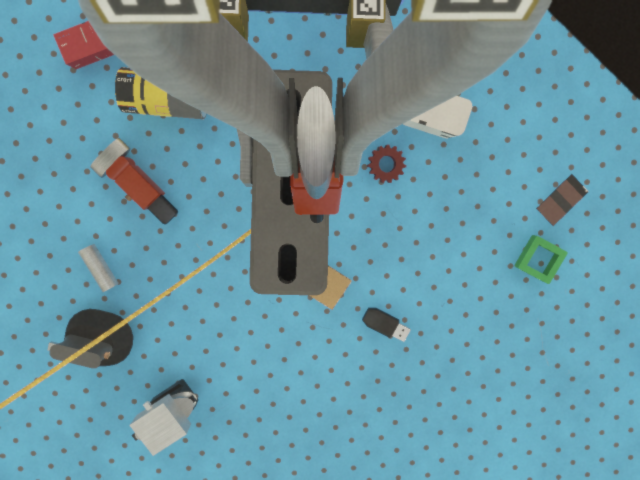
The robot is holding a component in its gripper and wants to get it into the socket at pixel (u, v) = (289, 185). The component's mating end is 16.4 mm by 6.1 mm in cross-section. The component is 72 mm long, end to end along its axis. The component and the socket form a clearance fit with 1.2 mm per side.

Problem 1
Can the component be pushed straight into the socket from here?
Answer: No. Tilt the component's rear end 12° toward the bottom of the picture, pivoting on its tip. Shift the component 12.8 mm to the left and 11.9 mm toward the top of the picture. Then guide it straight in.
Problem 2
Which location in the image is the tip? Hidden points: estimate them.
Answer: (316, 206)
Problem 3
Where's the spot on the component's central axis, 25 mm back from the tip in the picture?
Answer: (316, 188)
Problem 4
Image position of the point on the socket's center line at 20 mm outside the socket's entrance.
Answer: (288, 179)
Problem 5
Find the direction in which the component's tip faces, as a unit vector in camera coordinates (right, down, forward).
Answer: [0.00, 0.24, 0.97]
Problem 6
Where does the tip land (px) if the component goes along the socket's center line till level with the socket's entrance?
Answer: (315, 210)
